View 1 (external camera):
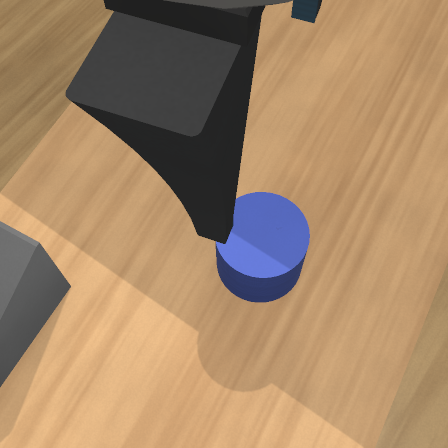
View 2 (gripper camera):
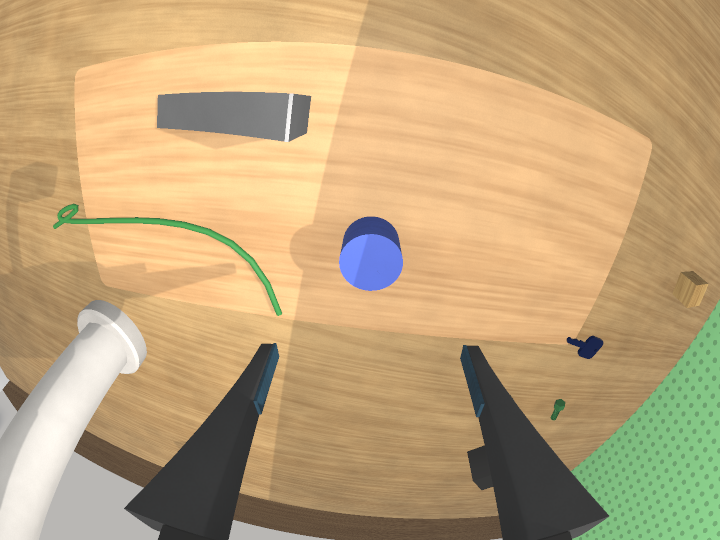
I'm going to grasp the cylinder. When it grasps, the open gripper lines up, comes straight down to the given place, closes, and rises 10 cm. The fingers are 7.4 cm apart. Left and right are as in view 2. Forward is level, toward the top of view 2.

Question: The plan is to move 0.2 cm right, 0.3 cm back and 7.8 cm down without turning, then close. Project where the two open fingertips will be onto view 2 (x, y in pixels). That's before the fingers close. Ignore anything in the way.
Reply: (313, 266) and (435, 267)

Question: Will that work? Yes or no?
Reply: No
